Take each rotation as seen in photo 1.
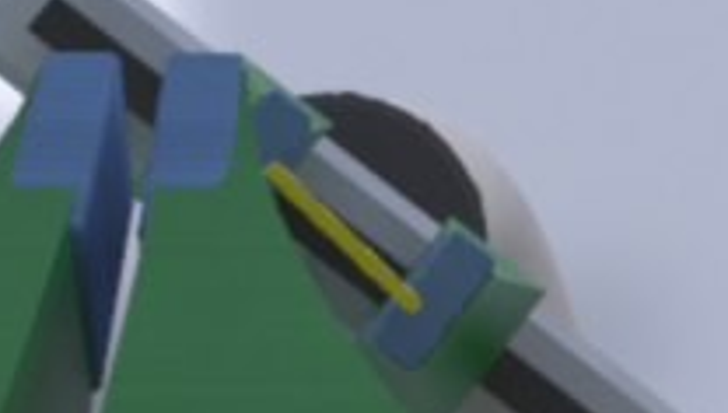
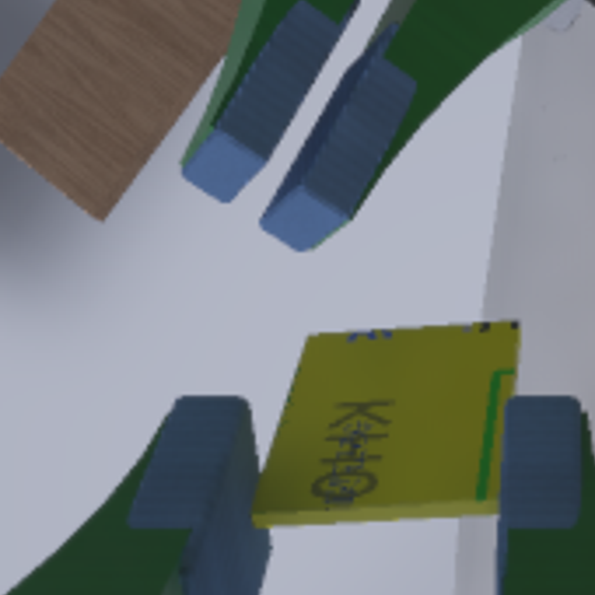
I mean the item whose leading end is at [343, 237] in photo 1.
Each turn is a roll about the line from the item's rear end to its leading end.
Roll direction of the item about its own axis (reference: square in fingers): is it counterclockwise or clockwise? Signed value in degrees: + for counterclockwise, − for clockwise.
-6
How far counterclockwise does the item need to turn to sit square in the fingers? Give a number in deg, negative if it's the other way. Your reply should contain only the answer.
6
